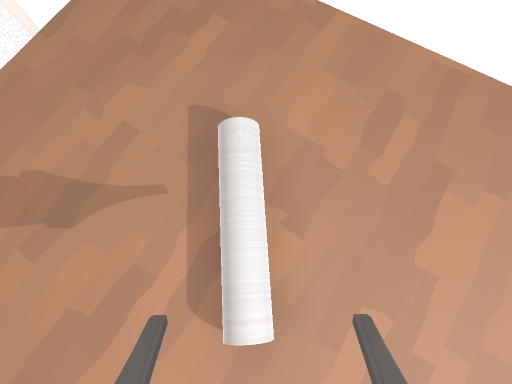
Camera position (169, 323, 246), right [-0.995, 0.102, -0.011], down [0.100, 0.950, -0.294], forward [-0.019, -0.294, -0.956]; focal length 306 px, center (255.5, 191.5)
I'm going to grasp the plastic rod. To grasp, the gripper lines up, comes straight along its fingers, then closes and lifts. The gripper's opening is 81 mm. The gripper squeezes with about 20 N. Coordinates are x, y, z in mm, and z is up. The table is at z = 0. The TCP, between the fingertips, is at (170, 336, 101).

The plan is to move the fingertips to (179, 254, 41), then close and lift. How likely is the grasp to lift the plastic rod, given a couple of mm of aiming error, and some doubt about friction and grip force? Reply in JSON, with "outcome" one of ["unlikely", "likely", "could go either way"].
{"outcome": "unlikely"}

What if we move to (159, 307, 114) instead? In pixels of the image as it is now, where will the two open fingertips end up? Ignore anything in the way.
(183, 245) and (372, 244)

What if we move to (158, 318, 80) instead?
(202, 275) and (357, 274)
